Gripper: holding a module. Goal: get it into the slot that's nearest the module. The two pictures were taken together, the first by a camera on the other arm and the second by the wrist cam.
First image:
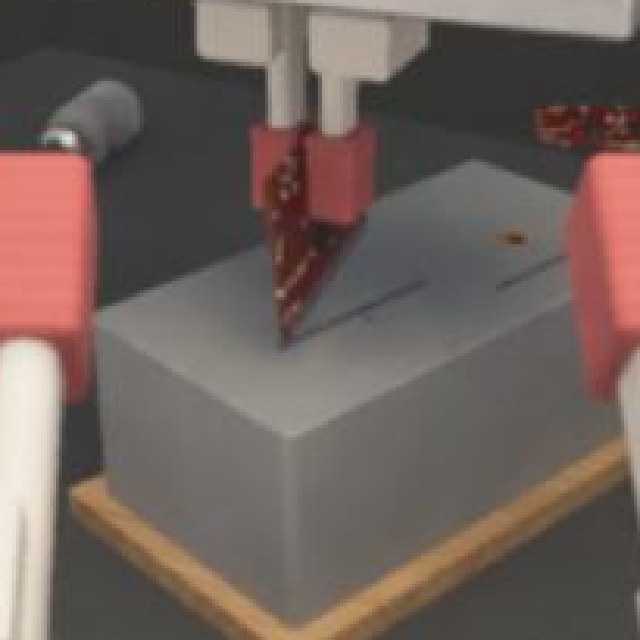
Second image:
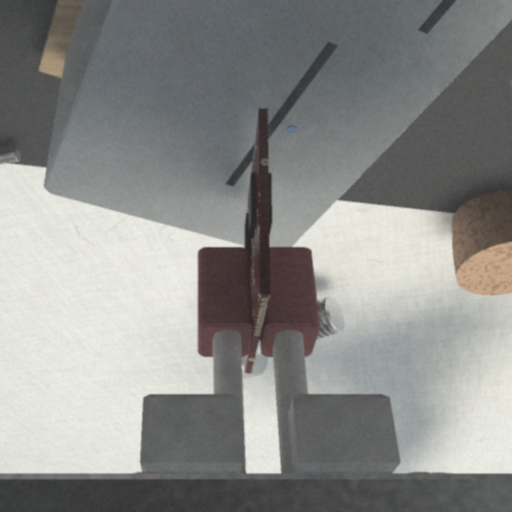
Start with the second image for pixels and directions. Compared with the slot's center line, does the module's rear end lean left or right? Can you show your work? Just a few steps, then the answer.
Leading end at (254, 174)
30 mm back along its center line: (255, 313)
If it were straight, that would be at (261, 303)
The difference has a component of 7.3 px left
At about 5.59 px/mm, that's 7.3 / 5.59 = 1.3 mm
Its rear end leans asin(1.3 / 30) = 2° that way, so its leading end points right
=> Left
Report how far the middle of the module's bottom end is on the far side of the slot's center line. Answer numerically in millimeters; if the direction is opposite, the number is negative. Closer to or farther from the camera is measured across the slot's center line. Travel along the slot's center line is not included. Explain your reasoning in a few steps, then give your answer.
The second image: leading end at (254, 174), slot at (275, 122)
The first image: leading end at (326, 282), slot at (355, 313)
Let g be the gap along the axis, d the offset away from the second image's camera, and s the offset to the right in the second image
s ≈ -4.7 mm
In the second image it looks 9.6 mm out along the axis: 0.7 g + 0.71 d + 0.02 s = 9.6
In the first image it looks 6.3 mm out along the axis: 0.88 g - 0.46 d - 0.12 s = 6.3
Solving: g = 9.0 mm, d = 4.8 mm
=> 4.8
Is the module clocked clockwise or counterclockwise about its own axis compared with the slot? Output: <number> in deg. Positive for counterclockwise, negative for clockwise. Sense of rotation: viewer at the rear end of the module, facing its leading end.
24
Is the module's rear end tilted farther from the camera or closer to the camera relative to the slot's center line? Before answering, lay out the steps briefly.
If it were straight, the module would be seen about 49° from end-on
It's seen about 57° from end-on
Its rear end leans 57 - 49 = 8° farther from the camera, so its leading end points closer to the camera
=> Farther
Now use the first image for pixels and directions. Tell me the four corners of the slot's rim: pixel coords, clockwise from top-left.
(275, 345), (422, 279), (429, 282), (282, 349)
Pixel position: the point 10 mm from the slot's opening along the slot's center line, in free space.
(355, 269)
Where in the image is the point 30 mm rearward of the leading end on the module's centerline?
(312, 153)
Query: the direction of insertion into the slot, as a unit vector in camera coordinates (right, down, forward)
[0.04, 0.91, 0.42]
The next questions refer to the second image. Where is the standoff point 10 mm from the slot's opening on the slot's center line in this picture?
(277, 160)
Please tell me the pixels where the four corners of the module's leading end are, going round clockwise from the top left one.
(258, 108), (267, 108), (251, 224), (244, 224)
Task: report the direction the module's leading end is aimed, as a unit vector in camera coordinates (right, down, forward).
[0.03, -0.91, 0.41]
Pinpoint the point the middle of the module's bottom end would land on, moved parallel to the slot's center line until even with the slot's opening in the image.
(252, 141)
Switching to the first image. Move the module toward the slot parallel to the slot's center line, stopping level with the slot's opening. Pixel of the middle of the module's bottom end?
(326, 320)
